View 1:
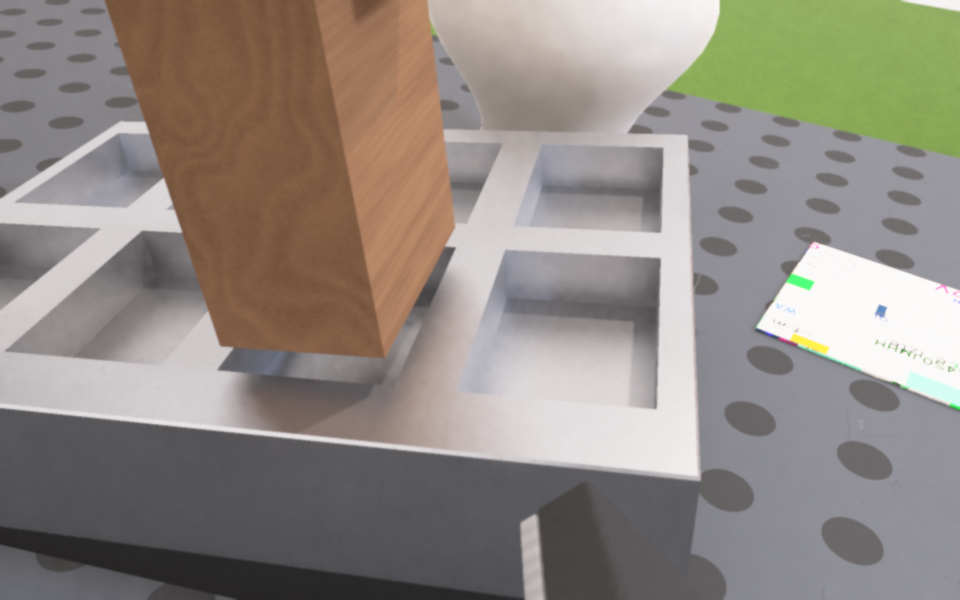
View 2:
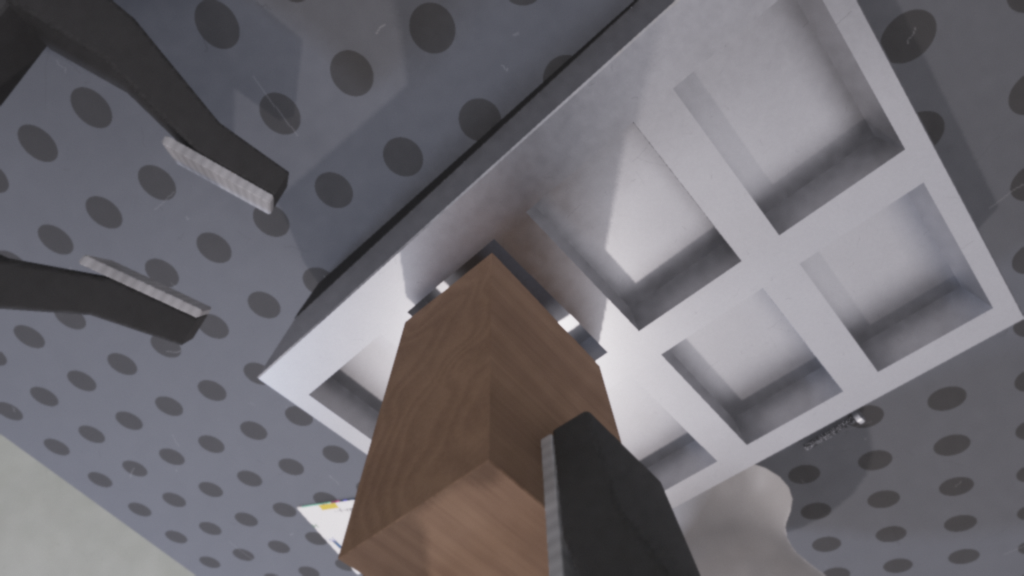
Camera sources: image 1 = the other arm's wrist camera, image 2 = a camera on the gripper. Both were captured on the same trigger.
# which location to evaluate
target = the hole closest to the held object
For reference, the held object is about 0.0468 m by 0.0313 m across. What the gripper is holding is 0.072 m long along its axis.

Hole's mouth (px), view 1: (348, 302)
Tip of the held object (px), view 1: (349, 281)
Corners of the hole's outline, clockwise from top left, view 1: (315, 239), (456, 247), (393, 386), (216, 370)
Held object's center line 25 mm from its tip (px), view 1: (324, 164)
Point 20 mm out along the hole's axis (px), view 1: (333, 213)
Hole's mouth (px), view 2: (509, 332)
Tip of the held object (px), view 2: (505, 344)
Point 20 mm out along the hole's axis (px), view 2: (509, 376)
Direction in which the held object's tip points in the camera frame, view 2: [-0.03, -0.46, 0.89]
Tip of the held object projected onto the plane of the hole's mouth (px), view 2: (505, 333)
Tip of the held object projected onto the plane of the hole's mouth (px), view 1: (352, 304)
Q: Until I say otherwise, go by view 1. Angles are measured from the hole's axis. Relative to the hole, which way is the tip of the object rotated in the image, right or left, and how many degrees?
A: Right, 2 degrees
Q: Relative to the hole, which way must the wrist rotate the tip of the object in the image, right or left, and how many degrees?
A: Left, 2 degrees
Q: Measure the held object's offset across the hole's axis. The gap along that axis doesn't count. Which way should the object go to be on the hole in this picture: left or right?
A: left
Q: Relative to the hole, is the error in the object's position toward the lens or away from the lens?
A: Toward the lens
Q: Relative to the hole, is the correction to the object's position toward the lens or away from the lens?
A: Away from the lens
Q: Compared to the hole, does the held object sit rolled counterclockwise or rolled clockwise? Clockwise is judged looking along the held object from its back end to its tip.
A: Clockwise
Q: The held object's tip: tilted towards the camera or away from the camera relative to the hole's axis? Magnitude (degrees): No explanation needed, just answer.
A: 1° towards
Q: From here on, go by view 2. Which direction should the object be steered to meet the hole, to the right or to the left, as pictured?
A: It should be steered to the right.
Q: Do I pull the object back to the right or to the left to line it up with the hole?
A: right
